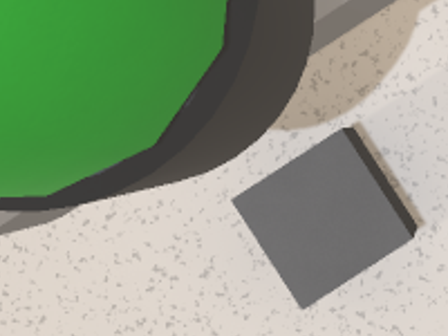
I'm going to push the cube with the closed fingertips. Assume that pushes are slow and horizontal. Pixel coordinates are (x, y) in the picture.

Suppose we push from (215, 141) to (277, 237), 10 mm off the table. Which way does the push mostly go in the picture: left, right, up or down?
down

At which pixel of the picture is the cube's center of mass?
(329, 214)

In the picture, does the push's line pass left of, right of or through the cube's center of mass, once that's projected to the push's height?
Left of it

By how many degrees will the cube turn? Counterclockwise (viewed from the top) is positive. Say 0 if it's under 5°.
39
